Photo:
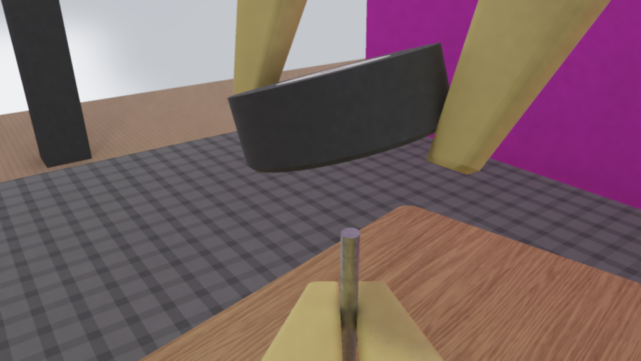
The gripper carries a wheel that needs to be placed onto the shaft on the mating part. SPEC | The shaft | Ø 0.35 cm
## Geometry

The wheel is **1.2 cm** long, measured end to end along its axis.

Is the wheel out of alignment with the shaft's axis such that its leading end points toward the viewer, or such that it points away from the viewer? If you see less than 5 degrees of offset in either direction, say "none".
toward
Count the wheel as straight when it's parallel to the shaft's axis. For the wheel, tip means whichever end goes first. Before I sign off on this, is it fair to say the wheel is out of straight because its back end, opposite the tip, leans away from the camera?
Yes
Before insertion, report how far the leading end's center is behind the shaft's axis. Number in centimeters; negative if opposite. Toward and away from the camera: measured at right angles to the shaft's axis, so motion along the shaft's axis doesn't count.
+0.17
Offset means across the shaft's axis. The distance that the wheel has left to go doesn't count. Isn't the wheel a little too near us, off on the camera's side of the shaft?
No
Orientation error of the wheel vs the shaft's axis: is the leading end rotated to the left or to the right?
right
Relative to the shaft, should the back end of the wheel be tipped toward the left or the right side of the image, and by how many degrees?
Toward the right side, 15 degrees
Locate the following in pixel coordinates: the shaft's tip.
(350, 232)
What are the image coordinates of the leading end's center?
(349, 140)
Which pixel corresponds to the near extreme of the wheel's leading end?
(341, 164)
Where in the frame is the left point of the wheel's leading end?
(250, 164)
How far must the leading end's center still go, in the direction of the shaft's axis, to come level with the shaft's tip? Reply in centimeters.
1.74 cm
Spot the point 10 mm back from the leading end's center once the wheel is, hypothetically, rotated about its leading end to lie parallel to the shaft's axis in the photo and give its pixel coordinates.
(350, 83)
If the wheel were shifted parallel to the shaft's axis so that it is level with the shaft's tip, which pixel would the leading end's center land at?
(348, 227)
